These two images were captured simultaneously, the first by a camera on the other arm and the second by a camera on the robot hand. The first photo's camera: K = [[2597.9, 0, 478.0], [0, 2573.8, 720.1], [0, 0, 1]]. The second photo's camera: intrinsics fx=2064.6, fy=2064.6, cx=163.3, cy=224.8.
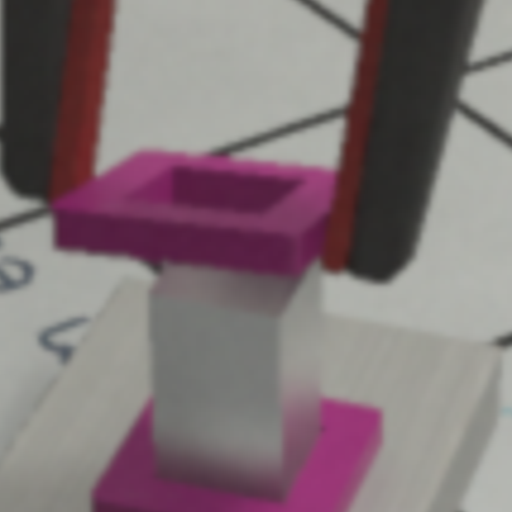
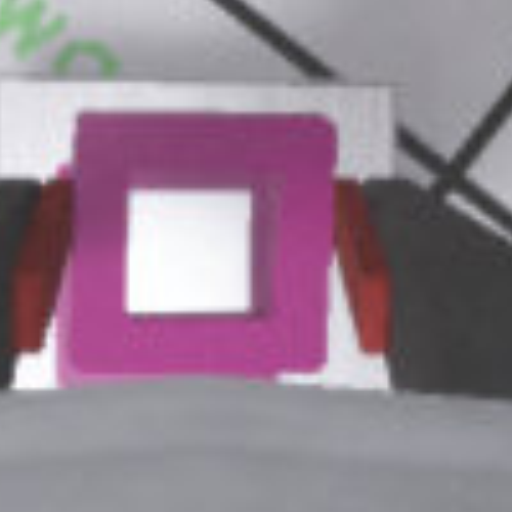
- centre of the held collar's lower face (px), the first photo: (216, 232)
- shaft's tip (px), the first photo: (236, 270)
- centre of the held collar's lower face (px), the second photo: (197, 237)
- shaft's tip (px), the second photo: (180, 260)
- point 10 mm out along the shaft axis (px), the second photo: (187, 252)
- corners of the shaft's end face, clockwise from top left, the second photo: (112, 190), (249, 192), (248, 330), (110, 328)
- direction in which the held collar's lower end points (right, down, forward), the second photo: [-0.12, -0.19, 0.97]
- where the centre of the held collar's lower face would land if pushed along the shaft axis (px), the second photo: (194, 242)
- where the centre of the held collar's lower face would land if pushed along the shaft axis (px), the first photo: (217, 277)
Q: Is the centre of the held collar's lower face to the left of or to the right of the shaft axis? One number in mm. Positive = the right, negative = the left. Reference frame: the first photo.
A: -1.8
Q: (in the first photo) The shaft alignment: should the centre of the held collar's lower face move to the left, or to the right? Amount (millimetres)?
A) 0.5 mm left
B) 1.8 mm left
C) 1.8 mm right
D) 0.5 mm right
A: C
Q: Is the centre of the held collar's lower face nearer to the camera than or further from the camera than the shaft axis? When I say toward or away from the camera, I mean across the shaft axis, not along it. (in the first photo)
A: nearer
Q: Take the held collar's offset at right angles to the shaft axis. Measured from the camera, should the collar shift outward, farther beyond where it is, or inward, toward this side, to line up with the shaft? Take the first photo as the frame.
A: Outward
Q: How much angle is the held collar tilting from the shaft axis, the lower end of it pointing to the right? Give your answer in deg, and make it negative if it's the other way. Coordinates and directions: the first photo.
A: -1
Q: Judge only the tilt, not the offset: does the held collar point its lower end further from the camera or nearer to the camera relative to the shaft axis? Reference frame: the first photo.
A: nearer
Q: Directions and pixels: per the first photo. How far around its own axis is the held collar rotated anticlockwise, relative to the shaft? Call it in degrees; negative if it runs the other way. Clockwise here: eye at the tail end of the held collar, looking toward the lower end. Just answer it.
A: 0
